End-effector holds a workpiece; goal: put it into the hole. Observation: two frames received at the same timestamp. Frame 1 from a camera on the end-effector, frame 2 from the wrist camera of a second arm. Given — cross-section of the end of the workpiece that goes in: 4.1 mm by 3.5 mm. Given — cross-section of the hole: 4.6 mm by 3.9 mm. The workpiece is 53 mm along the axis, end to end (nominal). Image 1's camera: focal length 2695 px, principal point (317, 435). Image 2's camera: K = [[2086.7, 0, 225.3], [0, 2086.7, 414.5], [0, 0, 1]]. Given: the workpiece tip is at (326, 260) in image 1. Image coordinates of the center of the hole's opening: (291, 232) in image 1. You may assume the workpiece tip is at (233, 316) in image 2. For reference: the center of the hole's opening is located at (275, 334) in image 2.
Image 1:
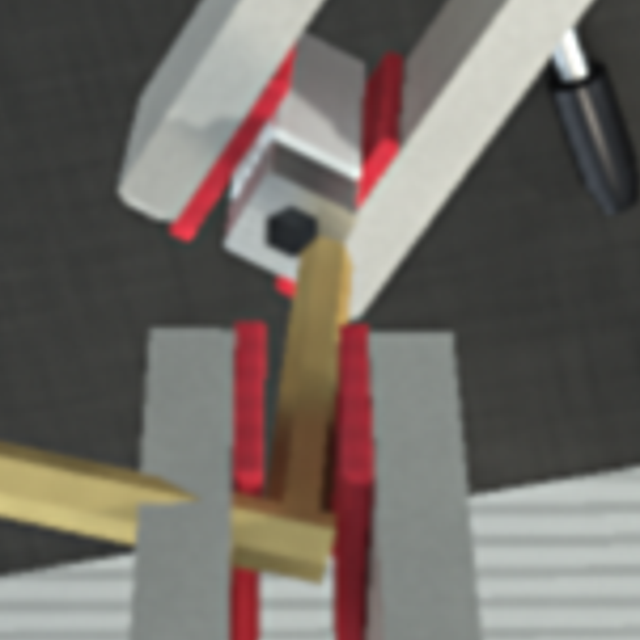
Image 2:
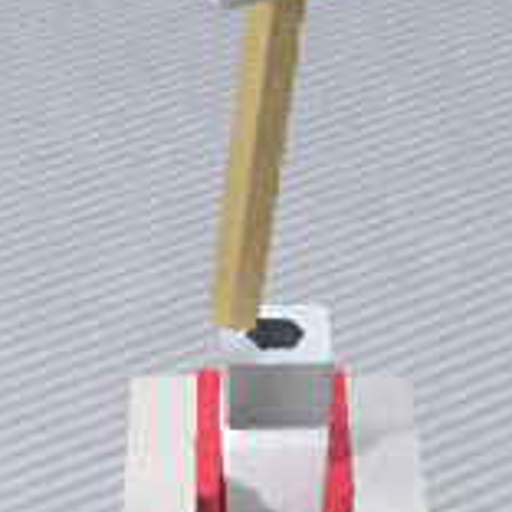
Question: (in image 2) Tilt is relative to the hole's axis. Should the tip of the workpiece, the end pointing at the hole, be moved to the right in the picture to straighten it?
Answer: Yes
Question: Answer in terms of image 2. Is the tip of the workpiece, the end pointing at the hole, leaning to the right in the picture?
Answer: No
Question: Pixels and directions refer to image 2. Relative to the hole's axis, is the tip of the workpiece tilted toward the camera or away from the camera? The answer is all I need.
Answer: Away
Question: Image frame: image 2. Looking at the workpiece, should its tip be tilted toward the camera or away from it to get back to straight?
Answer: toward
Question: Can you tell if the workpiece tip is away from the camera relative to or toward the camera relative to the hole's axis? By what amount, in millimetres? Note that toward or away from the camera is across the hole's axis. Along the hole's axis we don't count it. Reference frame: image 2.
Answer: 0 mm
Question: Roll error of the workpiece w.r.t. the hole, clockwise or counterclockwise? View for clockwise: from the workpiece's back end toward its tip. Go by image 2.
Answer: Counterclockwise
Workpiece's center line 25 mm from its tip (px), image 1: (312, 380)
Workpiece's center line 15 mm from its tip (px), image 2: (256, 153)
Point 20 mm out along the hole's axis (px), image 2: (280, 89)
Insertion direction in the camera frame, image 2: [0.00, 0.79, 0.61]
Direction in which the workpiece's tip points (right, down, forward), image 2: [-0.10, 0.69, 0.72]
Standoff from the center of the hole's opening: 2 mm
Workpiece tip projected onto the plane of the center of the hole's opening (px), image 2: (233, 334)
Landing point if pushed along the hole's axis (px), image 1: (327, 249)
